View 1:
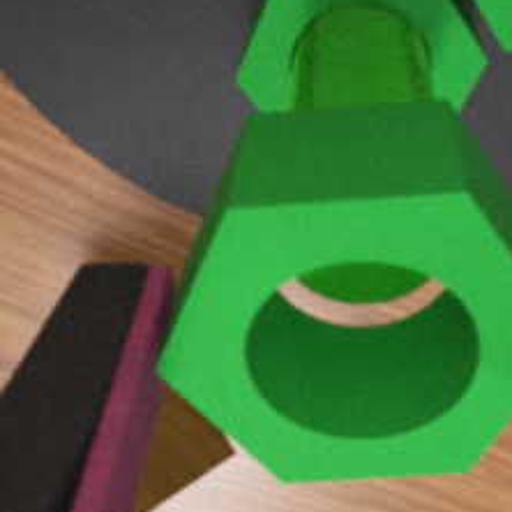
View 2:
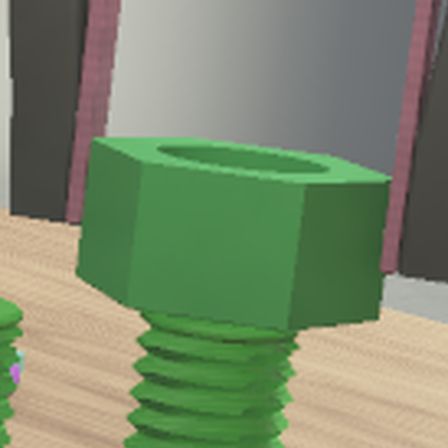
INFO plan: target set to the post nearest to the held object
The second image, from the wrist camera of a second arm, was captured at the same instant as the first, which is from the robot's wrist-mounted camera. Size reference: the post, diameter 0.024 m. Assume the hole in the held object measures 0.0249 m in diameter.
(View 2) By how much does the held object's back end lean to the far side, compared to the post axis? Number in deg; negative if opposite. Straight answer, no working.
0
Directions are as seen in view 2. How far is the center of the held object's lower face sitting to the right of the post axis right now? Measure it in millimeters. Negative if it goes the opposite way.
0.3
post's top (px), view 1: (363, 236)
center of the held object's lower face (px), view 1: (361, 248)
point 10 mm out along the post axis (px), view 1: (364, 283)
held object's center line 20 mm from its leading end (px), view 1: (362, 355)
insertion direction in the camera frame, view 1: [-0.01, -0.61, 0.79]
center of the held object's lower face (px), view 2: (225, 299)
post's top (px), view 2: (220, 314)
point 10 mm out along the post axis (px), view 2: (229, 246)
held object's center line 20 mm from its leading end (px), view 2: (242, 161)
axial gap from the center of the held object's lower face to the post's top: 2.3 mm
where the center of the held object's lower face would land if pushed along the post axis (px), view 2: (223, 314)
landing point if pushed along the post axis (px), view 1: (361, 238)
